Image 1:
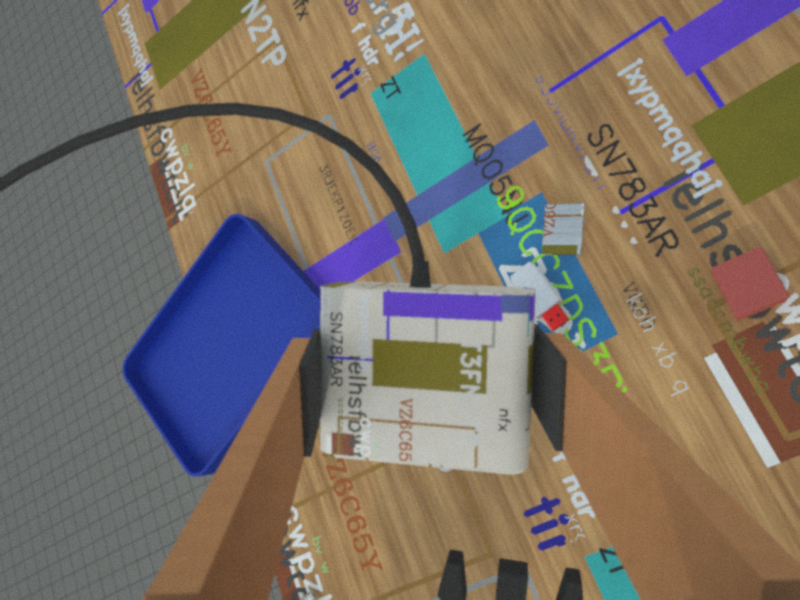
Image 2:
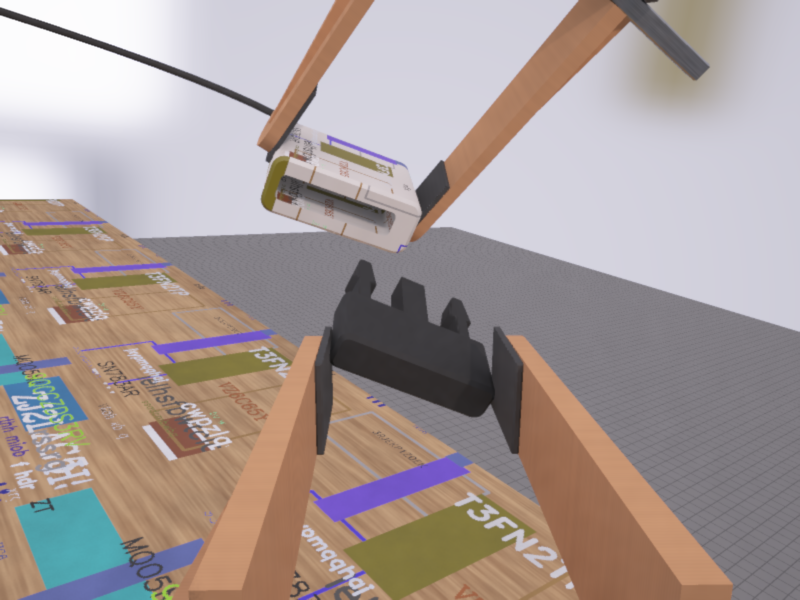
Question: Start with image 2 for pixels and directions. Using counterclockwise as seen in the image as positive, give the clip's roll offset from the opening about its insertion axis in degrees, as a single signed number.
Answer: -3

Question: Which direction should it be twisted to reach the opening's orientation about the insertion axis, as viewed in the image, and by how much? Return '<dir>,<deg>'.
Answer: counterclockwise,3

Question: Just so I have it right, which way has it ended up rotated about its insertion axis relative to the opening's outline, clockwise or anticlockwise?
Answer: Clockwise

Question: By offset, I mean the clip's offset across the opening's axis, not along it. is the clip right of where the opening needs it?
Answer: yes

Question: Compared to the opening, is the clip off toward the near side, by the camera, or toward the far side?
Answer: Toward the far side, 16.4 mm.

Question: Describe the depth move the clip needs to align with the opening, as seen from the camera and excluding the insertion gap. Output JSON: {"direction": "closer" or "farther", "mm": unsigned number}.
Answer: {"direction": "closer", "mm": 16.4}

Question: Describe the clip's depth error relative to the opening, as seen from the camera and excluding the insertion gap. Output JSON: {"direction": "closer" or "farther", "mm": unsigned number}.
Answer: {"direction": "farther", "mm": 16.4}

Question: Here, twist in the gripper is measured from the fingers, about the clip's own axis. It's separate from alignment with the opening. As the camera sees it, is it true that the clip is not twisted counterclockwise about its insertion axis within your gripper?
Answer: Yes

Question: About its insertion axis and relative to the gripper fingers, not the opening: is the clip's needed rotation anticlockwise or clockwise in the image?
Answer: anticlockwise

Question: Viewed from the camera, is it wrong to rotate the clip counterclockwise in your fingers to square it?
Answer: No

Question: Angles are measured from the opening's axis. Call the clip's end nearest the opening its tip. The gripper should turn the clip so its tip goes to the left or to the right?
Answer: So the tip goes to the left.

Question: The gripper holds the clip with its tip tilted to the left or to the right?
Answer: The tip is tilted to the right.

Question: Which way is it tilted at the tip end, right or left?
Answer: right
